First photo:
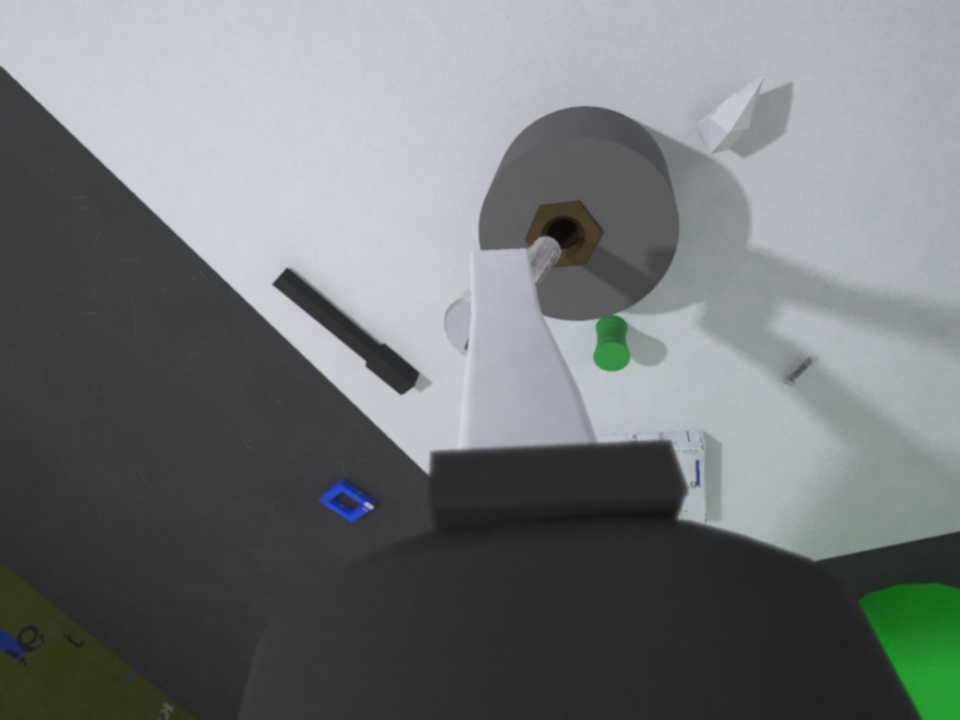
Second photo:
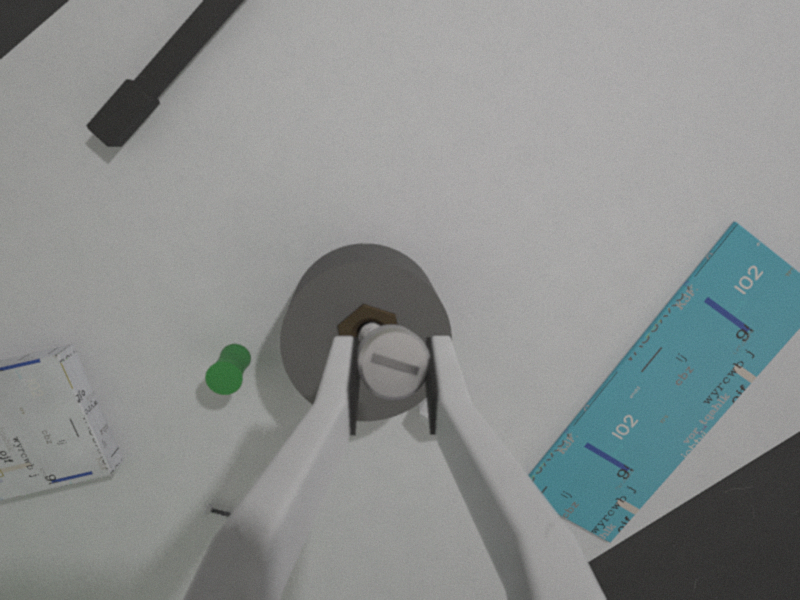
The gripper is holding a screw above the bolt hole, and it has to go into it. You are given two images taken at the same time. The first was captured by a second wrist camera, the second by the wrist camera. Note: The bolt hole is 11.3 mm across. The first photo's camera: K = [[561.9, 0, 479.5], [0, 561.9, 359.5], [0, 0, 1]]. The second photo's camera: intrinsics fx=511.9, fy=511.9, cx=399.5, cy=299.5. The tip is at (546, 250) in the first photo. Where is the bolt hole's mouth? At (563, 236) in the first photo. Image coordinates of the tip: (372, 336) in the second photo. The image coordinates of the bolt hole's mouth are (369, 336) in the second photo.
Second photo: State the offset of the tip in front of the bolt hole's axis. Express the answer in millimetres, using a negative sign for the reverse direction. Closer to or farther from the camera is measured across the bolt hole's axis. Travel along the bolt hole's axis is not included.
4.5
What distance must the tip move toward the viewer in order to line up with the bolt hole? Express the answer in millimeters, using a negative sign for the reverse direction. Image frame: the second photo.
-4.5
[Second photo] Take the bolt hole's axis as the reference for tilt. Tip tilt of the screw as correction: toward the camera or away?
As correction, the tip should be tilted 13° toward the camera.
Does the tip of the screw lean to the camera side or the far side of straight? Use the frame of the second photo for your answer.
It leans to the far side, by 13°.
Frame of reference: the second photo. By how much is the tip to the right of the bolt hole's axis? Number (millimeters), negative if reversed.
0.9
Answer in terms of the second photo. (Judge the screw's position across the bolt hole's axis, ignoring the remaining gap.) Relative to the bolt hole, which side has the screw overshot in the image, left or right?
Right
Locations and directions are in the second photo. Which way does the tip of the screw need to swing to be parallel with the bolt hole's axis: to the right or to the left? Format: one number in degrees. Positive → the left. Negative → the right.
-5
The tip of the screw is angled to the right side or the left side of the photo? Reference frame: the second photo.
It is angled to the left side.
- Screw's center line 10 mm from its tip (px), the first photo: (537, 261)
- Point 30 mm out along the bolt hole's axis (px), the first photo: (557, 279)
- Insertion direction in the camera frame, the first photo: [0.18, -0.61, 0.78]
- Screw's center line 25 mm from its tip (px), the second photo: (380, 346)
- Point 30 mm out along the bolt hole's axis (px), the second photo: (372, 368)
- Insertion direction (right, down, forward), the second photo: [-0.08, -0.29, 0.95]
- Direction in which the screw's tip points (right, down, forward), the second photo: [-0.16, -0.06, 0.99]
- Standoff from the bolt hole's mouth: 11.9 mm
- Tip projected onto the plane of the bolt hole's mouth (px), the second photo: (371, 325)
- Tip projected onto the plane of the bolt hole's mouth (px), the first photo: (549, 234)
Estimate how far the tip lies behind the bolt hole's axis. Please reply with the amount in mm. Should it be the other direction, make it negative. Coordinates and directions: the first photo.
-0.1
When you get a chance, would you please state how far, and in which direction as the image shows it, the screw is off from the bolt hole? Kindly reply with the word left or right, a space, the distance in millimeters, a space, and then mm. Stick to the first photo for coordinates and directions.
left 4.6 mm
